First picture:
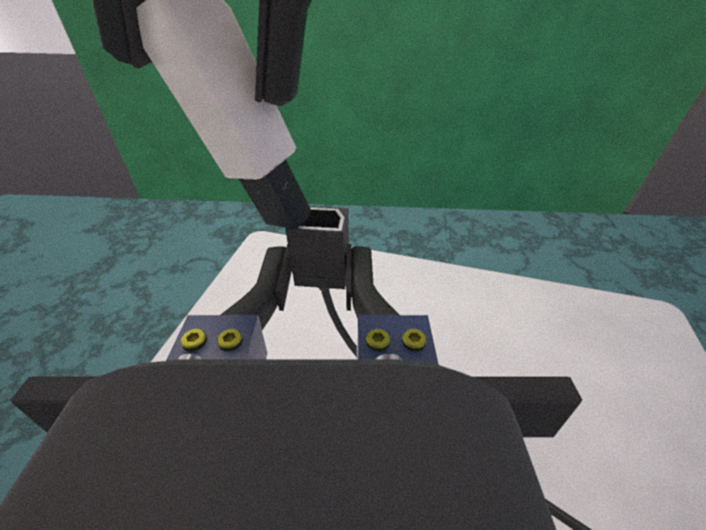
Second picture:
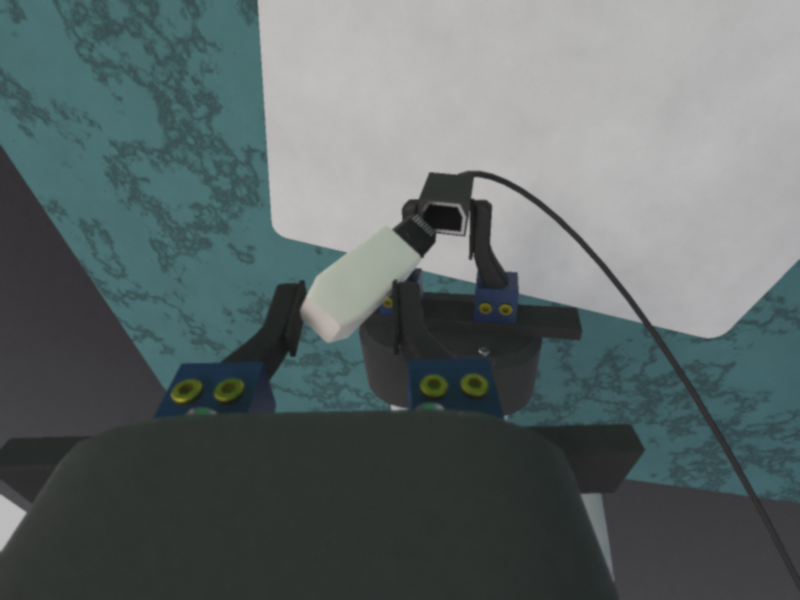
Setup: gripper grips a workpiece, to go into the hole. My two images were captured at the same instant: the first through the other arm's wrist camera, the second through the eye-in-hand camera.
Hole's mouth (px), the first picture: [317, 218]
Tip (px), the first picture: [290, 218]
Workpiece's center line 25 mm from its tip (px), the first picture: [246, 137]
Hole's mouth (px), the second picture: [442, 217]
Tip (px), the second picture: [420, 230]
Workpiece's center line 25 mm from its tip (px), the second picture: [381, 265]
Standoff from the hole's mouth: 3 mm
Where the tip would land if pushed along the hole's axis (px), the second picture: [422, 227]
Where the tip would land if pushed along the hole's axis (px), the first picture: [292, 225]
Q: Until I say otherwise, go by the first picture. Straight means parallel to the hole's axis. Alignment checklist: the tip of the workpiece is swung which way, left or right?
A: right
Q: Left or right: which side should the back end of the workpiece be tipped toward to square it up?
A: Right
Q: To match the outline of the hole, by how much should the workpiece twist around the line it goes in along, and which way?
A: Anticlockwise, 30°.
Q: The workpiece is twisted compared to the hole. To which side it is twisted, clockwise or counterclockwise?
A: Clockwise
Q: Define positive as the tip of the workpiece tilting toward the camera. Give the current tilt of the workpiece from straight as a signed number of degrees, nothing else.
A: 5
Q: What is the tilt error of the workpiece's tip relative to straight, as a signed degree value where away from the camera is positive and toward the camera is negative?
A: -5°
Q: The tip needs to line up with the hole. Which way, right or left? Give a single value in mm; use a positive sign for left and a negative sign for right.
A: -8
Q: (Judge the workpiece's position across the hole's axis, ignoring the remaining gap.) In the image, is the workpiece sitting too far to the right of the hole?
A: No
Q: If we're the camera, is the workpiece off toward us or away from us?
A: toward us
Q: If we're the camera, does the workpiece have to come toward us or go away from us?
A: away from us
